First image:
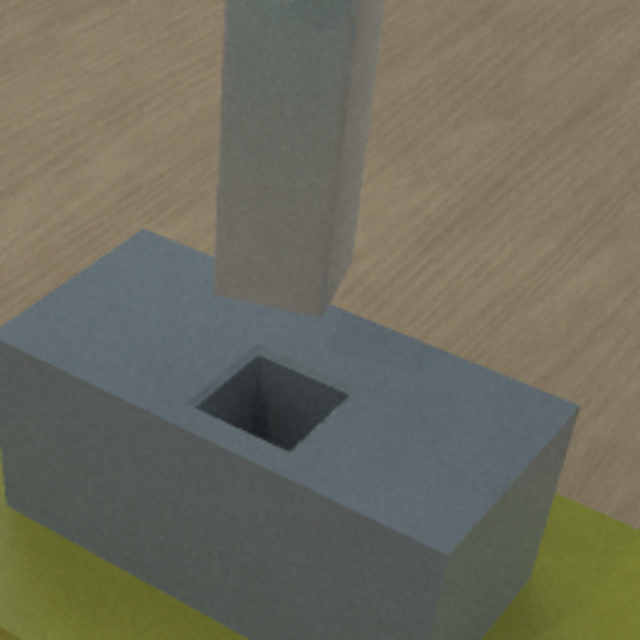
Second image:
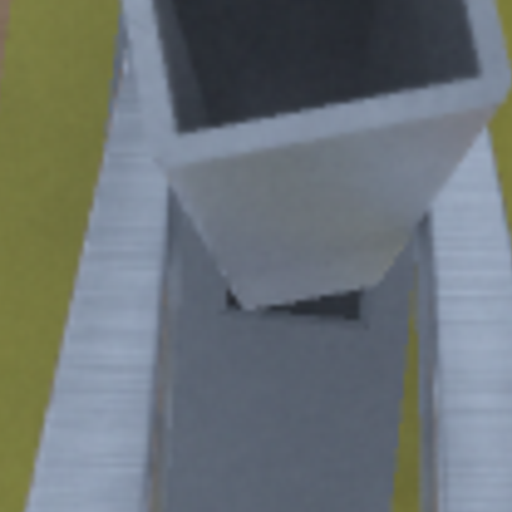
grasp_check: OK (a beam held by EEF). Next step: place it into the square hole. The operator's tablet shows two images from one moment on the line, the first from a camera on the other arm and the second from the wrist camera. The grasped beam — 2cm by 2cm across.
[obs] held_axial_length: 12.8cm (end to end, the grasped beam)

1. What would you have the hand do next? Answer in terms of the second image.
Roll the beam 16 degrees clockwise, as seen from its top. Then guide it straight in.
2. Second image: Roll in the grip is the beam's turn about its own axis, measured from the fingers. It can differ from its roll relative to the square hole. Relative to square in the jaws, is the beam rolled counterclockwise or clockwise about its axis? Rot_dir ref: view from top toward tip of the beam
Counterclockwise
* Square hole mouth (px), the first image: [273, 396]
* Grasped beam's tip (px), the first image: [283, 275]
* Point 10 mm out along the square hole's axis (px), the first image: [277, 352]
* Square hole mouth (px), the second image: [300, 246]
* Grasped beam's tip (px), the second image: [298, 227]
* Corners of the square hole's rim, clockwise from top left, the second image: [239, 173], [373, 185], [361, 319], [225, 307]
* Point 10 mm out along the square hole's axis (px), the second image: [300, 239]
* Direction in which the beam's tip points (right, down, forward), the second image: [0.09, 0.19, 0.98]
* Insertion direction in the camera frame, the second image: [0.09, 0.19, 0.98]
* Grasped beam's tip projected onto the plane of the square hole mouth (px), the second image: [298, 246]
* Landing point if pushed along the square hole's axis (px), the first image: [273, 395]
